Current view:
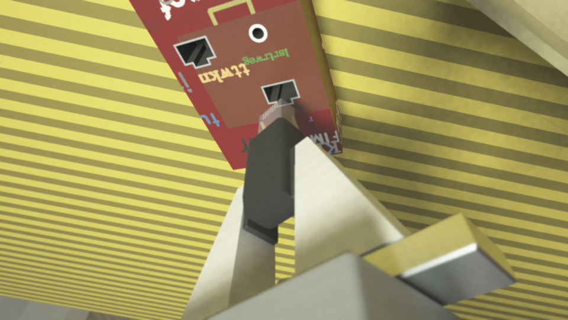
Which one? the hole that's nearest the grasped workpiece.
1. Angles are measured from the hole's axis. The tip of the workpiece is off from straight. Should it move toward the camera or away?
toward

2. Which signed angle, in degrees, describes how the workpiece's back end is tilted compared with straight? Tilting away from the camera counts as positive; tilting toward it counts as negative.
-2.8°

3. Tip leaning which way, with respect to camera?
Away from the camera.

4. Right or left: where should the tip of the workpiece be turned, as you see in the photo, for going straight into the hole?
right

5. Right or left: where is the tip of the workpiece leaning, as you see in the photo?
left

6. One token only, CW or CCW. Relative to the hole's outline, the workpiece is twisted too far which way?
CCW

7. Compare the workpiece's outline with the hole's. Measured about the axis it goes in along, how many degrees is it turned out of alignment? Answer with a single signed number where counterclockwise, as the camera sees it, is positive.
+27.4 degrees

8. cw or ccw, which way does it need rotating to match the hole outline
cw
